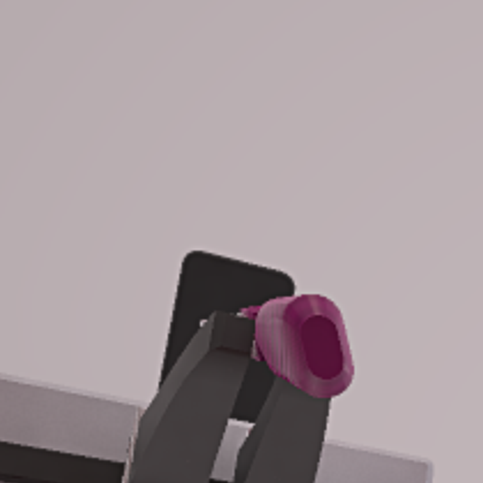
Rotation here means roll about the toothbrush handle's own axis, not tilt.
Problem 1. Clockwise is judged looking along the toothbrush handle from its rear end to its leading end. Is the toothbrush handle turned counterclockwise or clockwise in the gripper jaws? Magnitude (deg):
Clockwise, 24°
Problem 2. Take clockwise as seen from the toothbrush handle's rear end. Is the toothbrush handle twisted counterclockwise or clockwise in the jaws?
Clockwise
